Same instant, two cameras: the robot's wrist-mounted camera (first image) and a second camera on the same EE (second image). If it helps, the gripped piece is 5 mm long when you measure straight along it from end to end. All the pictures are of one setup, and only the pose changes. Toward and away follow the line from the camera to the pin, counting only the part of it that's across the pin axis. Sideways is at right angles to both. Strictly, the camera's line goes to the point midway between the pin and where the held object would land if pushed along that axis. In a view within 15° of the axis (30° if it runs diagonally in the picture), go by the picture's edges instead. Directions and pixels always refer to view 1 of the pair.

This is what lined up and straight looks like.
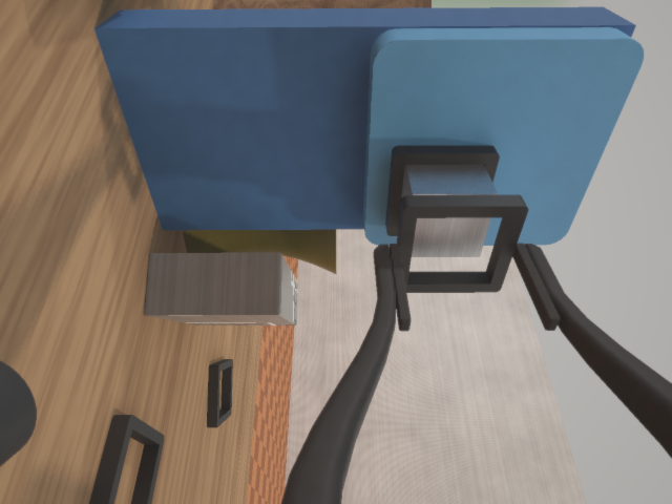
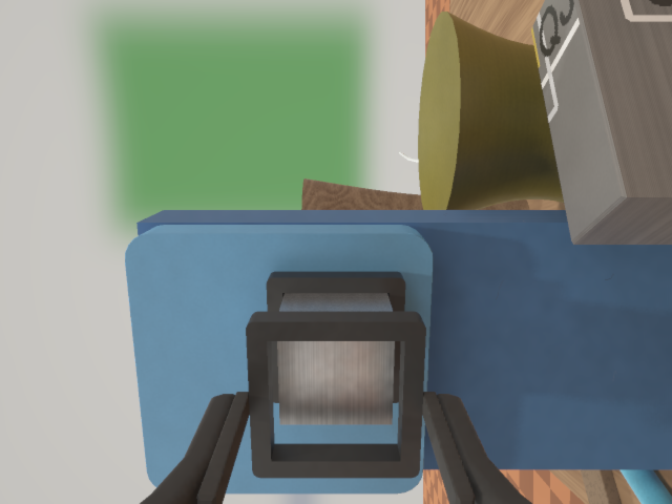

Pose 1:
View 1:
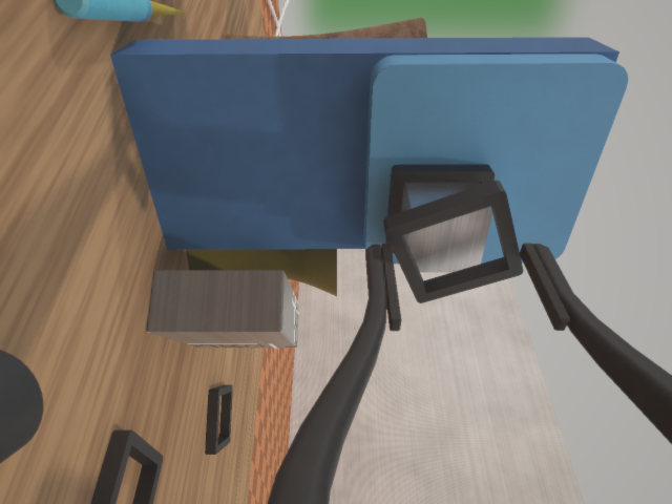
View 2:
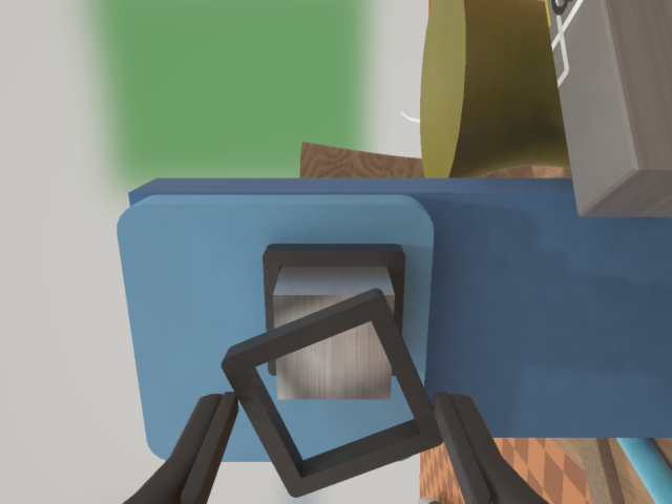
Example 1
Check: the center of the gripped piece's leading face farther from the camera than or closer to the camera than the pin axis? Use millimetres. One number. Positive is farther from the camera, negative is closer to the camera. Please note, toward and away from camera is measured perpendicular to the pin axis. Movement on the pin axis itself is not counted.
-4.5
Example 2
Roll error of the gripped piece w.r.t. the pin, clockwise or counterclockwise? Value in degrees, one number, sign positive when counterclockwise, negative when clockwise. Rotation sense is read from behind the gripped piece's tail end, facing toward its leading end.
+23.4
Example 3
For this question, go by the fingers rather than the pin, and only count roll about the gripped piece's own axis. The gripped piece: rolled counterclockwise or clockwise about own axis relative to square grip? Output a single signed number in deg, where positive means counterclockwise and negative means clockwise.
+23.4
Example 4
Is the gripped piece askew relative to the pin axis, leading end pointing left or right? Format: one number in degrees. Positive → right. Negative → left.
+1.4
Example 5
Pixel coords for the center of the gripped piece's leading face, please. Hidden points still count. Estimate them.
[453, 240]

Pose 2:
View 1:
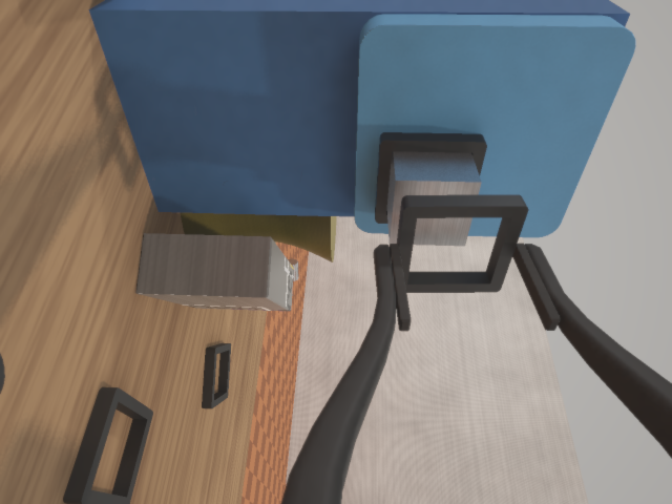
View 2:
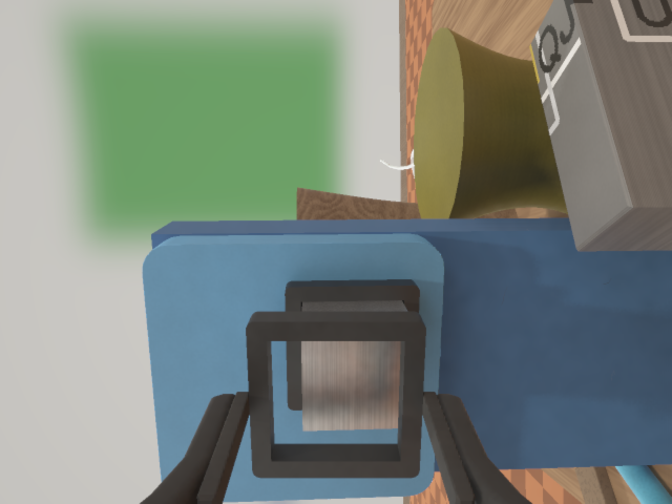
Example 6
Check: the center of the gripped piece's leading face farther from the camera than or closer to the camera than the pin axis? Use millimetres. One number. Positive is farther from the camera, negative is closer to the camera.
+3.8
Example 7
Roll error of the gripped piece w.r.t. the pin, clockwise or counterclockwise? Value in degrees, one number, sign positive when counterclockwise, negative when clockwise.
0.0
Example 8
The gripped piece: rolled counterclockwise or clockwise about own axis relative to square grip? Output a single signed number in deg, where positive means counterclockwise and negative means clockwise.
0.0
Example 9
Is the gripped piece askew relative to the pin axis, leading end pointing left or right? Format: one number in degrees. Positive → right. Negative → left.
-2.9
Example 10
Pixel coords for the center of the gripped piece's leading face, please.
[452, 240]
